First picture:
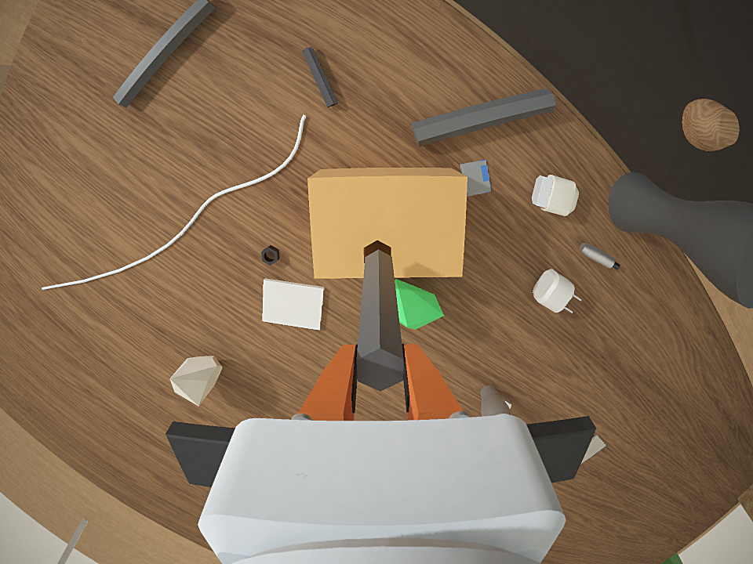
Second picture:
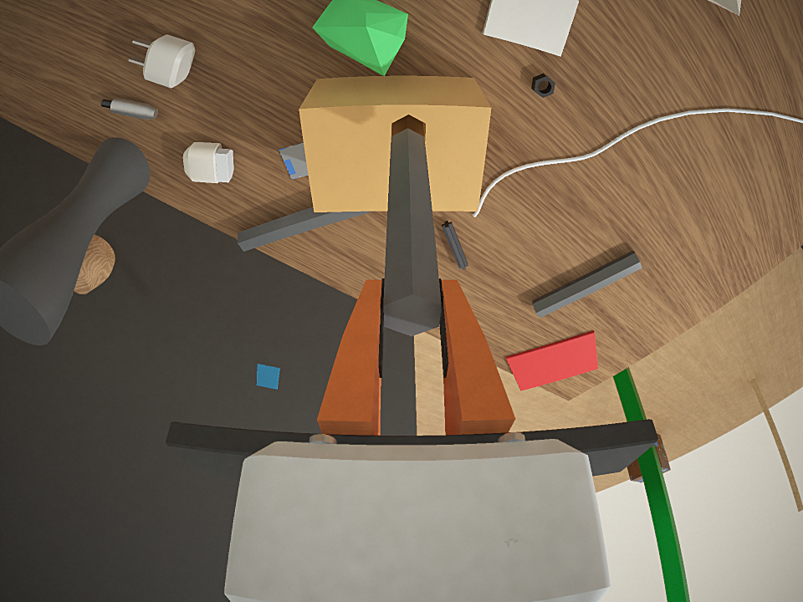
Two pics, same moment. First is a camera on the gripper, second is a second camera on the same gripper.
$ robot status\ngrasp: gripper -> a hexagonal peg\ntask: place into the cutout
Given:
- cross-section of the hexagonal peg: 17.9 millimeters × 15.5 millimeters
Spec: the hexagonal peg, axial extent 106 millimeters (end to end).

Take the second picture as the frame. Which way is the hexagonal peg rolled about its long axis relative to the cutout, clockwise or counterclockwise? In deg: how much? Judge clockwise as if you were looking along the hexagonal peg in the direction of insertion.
0°
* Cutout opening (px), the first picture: (377, 255)
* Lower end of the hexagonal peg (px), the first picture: (378, 264)
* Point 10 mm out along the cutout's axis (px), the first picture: (377, 260)
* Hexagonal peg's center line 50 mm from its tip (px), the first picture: (379, 300)
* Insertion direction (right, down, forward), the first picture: [0.01, -0.38, 0.92]
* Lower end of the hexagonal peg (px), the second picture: (407, 145)
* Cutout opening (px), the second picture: (408, 132)
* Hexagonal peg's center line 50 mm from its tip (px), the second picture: (409, 202)
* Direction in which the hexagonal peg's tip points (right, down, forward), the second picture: [0.00, -0.74, 0.68]
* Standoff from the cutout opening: 15.8 mm
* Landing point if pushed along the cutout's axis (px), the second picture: (407, 132)
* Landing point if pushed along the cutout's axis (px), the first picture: (378, 255)
